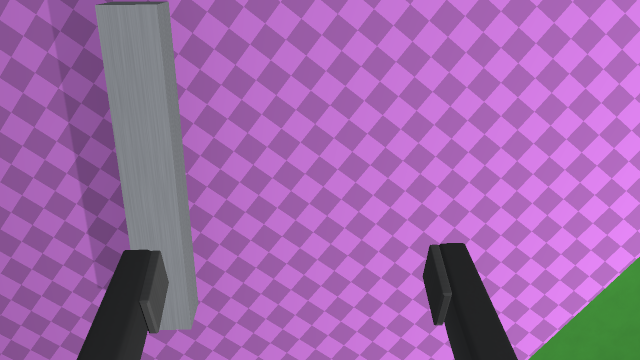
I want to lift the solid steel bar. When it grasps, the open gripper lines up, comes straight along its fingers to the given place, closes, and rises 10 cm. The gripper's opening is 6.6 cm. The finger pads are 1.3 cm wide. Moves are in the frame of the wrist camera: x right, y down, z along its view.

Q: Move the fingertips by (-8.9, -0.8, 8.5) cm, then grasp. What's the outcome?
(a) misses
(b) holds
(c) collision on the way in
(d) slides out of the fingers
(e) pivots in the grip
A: a

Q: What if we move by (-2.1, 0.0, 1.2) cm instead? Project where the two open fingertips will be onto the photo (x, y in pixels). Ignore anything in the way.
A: (102, 258) and (343, 253)

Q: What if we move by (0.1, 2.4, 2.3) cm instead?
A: (191, 333) and (413, 327)

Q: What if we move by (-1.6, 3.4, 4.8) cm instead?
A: (158, 342) and (351, 337)

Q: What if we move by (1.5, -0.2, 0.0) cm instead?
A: (226, 257) and (485, 252)

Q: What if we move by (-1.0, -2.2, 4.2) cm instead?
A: (171, 177) and (371, 174)

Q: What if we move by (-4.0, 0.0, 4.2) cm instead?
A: (79, 245) and (280, 241)

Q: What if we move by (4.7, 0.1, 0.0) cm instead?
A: (351, 270) and (608, 264)
